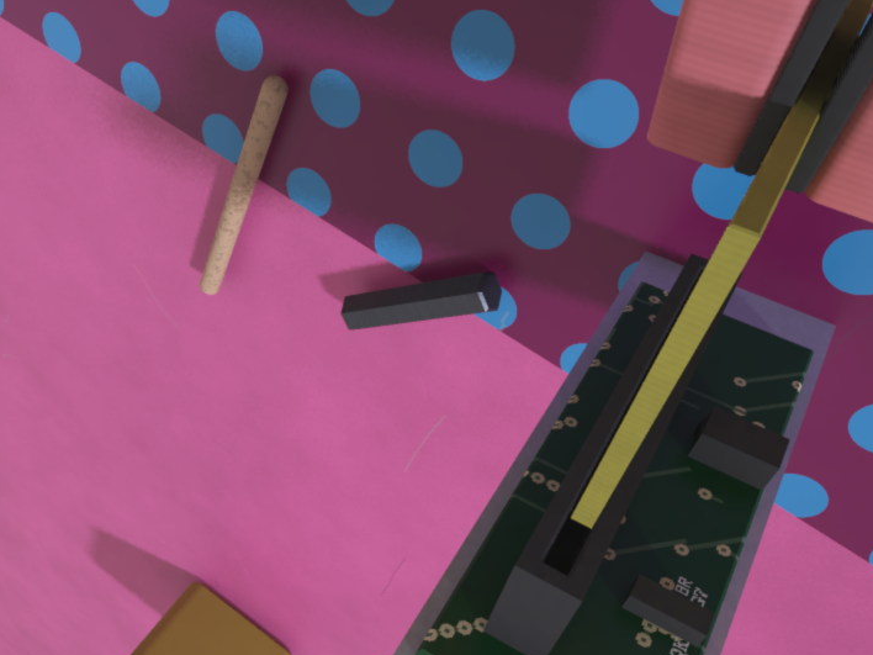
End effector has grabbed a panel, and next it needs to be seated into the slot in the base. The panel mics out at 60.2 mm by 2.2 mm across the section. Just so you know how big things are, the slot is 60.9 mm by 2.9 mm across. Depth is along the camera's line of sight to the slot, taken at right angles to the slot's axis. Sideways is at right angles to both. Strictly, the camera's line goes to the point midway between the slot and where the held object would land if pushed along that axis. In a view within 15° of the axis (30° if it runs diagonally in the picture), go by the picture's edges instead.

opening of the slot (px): (646, 396)
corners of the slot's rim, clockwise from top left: (702, 267), (722, 275), (569, 574), (543, 560)
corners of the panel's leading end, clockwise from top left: (727, 227), (743, 232), (592, 526), (571, 516)
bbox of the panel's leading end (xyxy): [571, 227, 743, 526]
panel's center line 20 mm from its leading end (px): (750, 209)
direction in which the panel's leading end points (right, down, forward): [-0.05, 0.63, 0.78]
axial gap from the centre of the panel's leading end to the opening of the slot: 8 mm
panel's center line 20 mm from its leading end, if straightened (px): (749, 209)
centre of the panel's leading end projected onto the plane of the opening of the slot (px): (645, 397)
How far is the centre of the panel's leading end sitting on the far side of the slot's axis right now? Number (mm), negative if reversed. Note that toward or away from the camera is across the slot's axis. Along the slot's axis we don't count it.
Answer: 0
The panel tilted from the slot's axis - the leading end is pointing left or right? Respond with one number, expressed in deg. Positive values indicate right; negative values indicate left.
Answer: 0.0
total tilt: 0.2°
